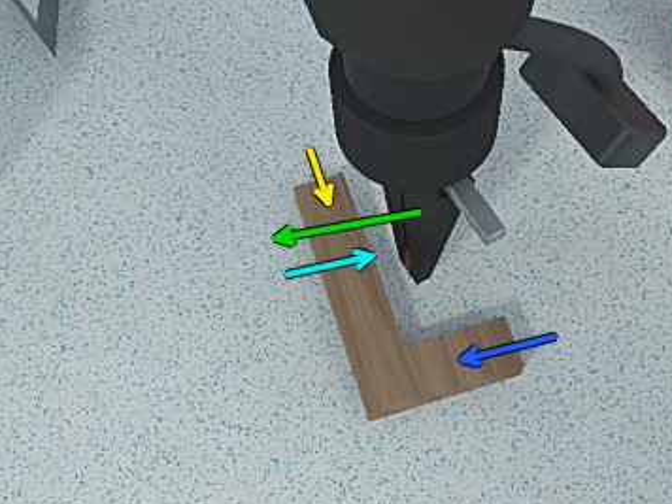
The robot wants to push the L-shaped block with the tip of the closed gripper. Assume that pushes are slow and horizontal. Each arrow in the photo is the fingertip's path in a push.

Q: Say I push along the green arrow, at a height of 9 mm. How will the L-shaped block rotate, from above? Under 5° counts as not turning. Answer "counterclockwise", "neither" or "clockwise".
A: counterclockwise

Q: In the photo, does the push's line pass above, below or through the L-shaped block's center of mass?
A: Above it

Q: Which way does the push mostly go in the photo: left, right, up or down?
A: left

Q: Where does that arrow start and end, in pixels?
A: From (419, 212) to (276, 238)
